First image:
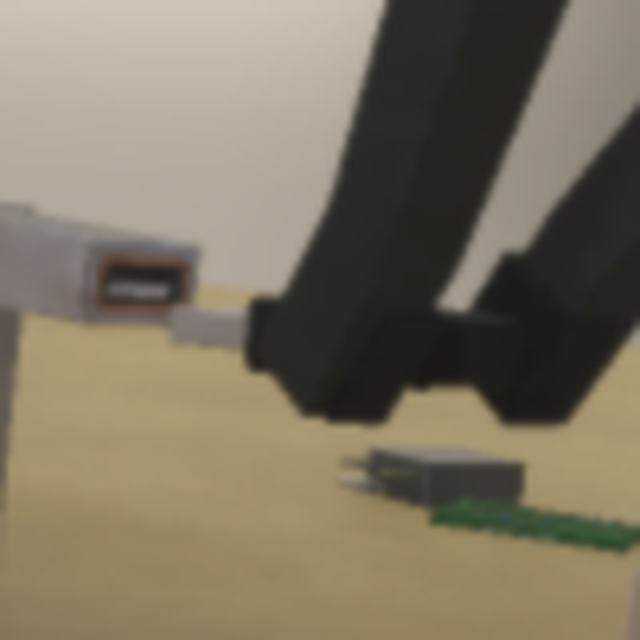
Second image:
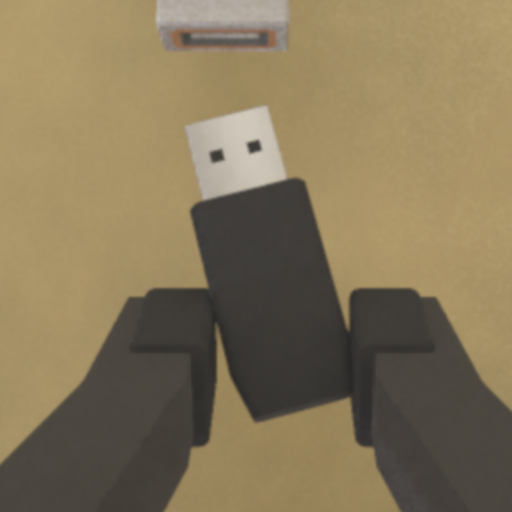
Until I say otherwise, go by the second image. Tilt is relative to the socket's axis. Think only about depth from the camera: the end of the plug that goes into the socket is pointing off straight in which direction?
Away from the camera
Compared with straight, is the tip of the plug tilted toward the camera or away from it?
The tip is tilted 4° away from the camera.
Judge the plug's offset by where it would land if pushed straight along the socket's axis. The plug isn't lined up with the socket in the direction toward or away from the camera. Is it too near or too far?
Too far
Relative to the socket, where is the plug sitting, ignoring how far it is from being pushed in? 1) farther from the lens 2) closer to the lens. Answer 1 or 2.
1
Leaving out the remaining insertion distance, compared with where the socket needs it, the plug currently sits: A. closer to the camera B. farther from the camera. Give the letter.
B
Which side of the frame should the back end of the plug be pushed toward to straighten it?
Left
